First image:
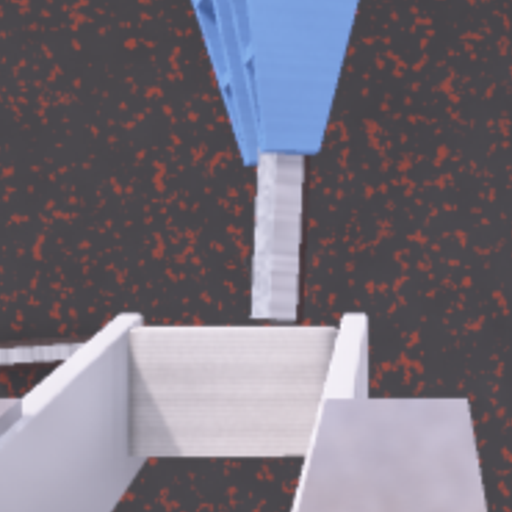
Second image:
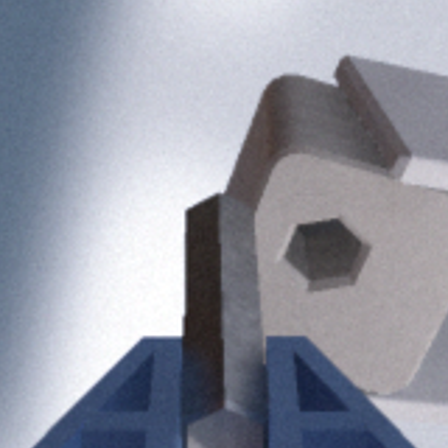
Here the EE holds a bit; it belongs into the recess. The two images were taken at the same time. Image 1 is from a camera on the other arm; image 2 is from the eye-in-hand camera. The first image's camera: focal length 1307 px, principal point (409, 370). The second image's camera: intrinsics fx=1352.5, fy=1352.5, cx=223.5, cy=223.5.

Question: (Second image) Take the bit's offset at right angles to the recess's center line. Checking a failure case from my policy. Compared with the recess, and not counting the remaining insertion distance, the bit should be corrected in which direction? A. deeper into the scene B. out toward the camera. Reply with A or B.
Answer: A
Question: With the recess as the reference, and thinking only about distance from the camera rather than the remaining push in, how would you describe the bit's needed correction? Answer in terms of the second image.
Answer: Further from the camera
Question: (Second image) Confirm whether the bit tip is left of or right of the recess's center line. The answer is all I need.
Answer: left
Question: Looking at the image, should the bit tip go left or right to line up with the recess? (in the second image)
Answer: right
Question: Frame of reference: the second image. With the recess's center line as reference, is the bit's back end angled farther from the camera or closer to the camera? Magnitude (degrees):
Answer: 3° closer
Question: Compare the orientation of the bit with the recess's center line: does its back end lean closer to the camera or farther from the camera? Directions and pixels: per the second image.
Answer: closer
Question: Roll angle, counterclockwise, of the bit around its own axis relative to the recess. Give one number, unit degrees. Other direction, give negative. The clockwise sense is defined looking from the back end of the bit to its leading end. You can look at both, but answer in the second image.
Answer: 18
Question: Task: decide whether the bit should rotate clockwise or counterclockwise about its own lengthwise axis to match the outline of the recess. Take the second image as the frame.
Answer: clockwise
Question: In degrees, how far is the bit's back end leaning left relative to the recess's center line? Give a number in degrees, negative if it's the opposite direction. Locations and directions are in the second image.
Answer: -1
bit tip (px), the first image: (277, 323)
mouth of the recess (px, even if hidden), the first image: (260, 332)
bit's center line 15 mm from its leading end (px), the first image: (281, 219)
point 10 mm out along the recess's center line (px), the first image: (260, 258)
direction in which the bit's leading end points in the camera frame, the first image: [-0.04, 1.00, -0.03]
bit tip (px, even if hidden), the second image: (219, 223)
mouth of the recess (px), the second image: (323, 254)
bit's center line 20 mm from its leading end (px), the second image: (222, 341)
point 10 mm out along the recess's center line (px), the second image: (330, 313)
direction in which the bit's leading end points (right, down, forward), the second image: [-0.02, -0.50, 0.87]
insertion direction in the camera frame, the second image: [-0.01, -0.54, 0.84]
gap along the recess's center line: 1.9 mm
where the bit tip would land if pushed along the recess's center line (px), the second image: (218, 213)
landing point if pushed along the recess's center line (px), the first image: (277, 337)
